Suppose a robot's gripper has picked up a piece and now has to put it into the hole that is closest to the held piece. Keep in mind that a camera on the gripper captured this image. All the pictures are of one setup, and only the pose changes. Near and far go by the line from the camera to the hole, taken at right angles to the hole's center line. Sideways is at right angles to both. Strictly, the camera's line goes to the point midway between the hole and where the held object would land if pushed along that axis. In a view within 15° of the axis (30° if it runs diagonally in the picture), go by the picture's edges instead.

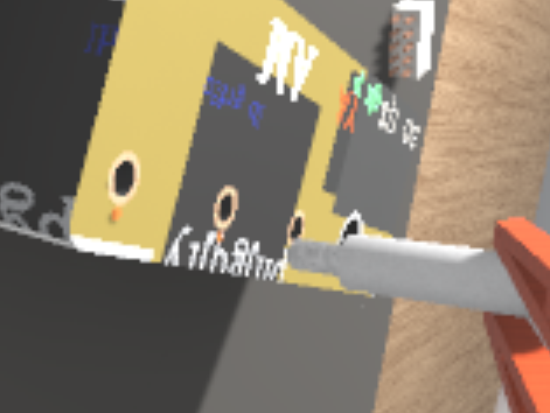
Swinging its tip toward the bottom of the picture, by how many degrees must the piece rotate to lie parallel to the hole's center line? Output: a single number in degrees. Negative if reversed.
-6

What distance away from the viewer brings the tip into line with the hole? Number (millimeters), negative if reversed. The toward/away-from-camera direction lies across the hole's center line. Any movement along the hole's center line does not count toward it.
7

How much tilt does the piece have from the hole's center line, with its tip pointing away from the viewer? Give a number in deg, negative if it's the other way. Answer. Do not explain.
4

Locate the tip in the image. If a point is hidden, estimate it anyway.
[291, 253]

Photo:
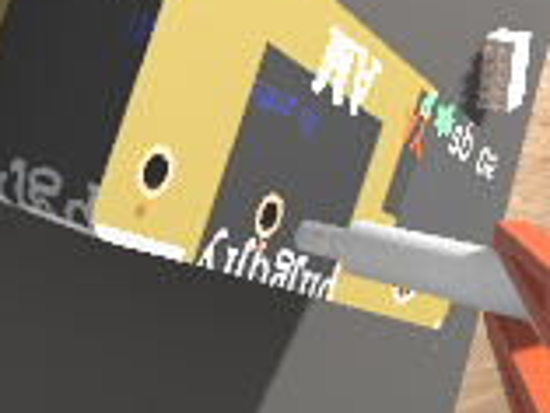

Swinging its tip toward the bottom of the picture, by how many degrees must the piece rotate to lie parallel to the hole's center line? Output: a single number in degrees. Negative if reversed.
-4

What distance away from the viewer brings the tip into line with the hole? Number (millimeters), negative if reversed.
4

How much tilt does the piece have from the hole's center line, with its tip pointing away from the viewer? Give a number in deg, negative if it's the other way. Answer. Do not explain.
1

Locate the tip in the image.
[300, 234]

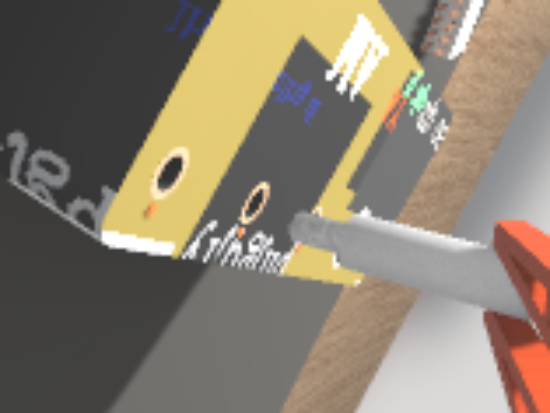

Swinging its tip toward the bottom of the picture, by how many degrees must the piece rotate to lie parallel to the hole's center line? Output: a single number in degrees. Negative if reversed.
-14

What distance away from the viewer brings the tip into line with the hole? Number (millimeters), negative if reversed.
-1

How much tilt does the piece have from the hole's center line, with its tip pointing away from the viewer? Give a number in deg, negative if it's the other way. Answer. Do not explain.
9

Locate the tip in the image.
[294, 225]

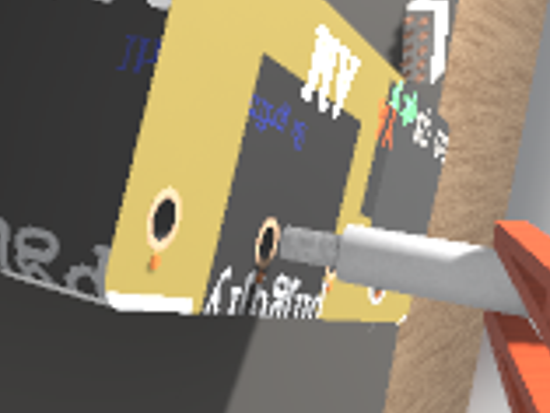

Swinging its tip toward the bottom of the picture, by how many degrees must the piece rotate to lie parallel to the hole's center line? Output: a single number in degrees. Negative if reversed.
-3

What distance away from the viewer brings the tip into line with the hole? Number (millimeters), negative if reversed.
-2

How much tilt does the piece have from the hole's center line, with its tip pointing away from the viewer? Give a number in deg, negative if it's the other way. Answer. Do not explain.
-7

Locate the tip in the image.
[280, 241]

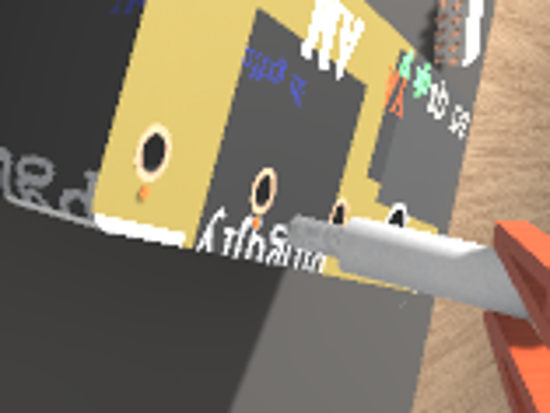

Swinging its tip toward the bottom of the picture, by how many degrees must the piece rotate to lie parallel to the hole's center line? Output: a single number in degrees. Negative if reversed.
-1

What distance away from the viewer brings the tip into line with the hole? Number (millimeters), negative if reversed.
0

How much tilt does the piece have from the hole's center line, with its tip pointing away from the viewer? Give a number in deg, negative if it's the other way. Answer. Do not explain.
-2

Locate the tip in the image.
[290, 230]

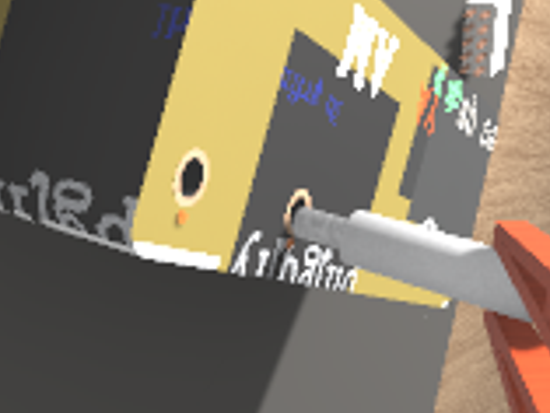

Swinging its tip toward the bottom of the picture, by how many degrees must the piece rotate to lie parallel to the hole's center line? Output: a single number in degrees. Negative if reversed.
1

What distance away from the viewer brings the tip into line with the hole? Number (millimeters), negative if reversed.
0

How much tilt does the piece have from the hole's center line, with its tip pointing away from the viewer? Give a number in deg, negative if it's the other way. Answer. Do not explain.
1

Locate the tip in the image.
[297, 220]

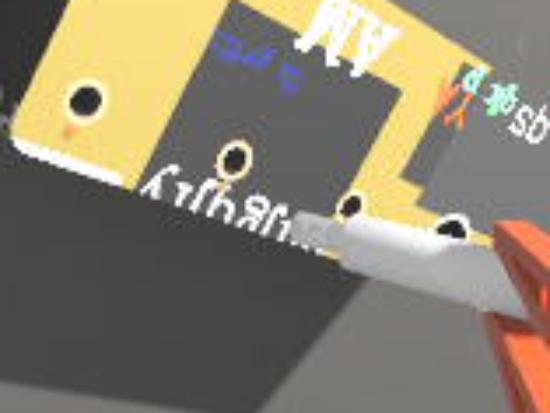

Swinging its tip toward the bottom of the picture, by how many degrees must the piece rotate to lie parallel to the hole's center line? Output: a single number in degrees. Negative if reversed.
-20

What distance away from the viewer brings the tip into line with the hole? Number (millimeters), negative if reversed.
3

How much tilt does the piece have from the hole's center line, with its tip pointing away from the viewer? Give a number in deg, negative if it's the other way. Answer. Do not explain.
-17

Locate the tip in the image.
[294, 225]

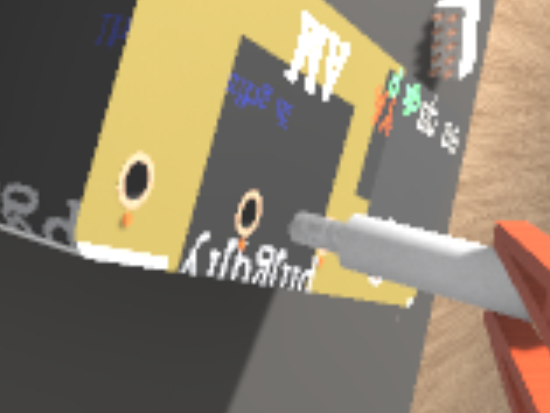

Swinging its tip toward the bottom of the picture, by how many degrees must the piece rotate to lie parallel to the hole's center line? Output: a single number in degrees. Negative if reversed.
0

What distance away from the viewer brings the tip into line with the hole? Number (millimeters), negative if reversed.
0

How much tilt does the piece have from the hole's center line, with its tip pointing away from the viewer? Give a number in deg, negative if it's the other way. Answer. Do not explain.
0

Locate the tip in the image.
[294, 225]
